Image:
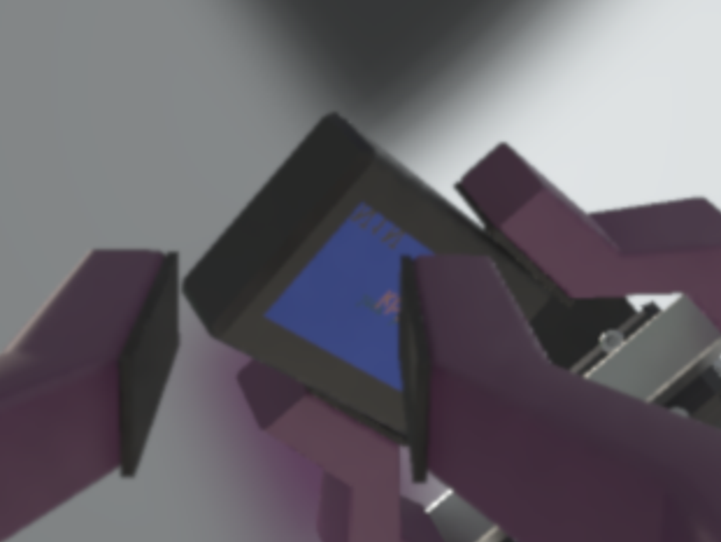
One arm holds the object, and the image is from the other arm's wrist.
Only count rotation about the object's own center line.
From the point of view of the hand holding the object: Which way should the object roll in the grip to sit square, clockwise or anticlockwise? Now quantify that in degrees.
7° anticlockwise
